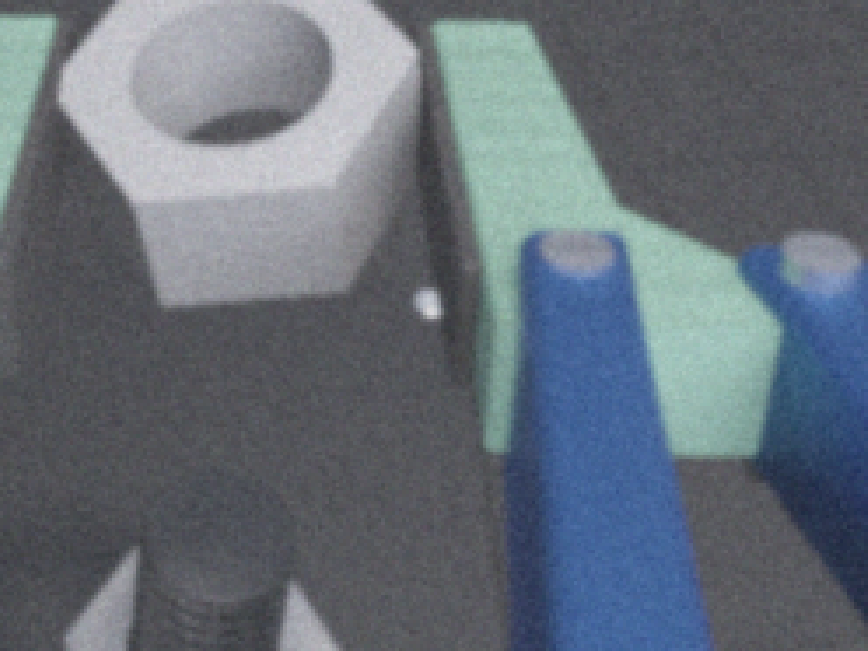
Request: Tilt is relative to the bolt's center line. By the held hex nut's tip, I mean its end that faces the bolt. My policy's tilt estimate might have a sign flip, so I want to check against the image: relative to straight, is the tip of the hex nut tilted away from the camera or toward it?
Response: The tip is tilted away from the camera.
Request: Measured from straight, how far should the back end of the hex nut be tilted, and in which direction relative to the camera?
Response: 9.2°, away from the camera
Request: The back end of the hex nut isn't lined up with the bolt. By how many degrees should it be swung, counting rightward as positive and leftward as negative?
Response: +11.8°
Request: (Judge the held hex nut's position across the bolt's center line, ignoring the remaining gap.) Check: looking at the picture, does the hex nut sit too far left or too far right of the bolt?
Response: Too far left
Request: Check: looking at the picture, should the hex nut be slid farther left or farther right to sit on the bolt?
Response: Farther right
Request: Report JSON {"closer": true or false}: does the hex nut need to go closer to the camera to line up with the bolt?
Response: {"closer": true}
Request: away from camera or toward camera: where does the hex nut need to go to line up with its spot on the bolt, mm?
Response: toward camera, 7 mm
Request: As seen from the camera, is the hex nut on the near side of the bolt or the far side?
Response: far
